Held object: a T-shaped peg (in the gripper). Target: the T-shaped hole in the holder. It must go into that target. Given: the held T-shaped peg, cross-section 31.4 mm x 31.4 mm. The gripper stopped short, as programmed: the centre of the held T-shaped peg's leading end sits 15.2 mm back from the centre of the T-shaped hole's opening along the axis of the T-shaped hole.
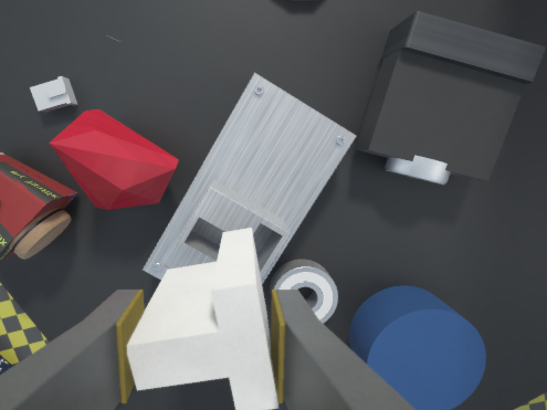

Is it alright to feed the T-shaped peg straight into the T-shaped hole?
No. Roll the T-shaped peg 41° clockwise, as seen from its rear end. Shift the T-shaped peg 3 mm right and 6 mm to the near side. Then guide it straight in.
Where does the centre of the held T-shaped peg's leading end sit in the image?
[214, 277]
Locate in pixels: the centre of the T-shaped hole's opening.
[226, 249]
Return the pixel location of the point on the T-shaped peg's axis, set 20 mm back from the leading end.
[209, 306]
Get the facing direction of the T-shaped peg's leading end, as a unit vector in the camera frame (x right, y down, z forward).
[0.02, -0.20, 0.98]
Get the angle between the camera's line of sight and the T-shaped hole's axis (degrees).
18°
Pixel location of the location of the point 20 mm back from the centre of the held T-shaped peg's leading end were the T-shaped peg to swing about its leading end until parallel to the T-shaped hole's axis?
[210, 304]
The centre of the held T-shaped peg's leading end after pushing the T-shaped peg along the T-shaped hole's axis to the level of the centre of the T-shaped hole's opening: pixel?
[217, 262]
